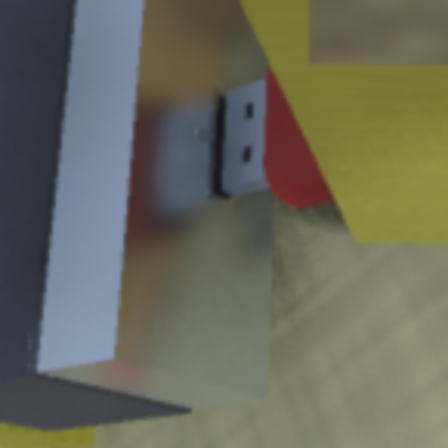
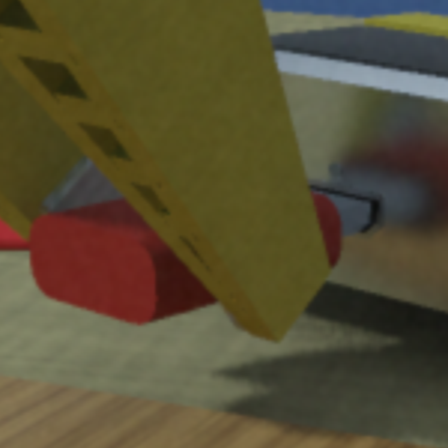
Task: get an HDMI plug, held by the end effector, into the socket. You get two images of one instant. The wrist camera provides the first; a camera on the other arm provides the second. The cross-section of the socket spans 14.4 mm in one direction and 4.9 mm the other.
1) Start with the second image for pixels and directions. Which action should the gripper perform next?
It's lined up and straight, so guide it straight in.
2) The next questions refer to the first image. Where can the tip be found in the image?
[234, 146]
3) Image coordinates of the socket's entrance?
[227, 149]
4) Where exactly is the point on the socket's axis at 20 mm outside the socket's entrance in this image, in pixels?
[349, 110]
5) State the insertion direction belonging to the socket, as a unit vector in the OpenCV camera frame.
[-0.80, 0.18, 0.57]
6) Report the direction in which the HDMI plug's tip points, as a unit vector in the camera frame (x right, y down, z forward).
[-0.80, 0.18, 0.58]
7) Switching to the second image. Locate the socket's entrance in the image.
[336, 208]
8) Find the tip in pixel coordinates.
[329, 209]
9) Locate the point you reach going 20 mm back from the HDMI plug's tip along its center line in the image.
[219, 237]
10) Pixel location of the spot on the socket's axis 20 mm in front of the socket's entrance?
[227, 236]
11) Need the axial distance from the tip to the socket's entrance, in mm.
1.4
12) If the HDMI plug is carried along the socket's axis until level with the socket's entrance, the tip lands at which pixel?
[336, 207]
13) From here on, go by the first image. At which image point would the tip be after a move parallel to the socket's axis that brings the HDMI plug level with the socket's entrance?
[226, 149]
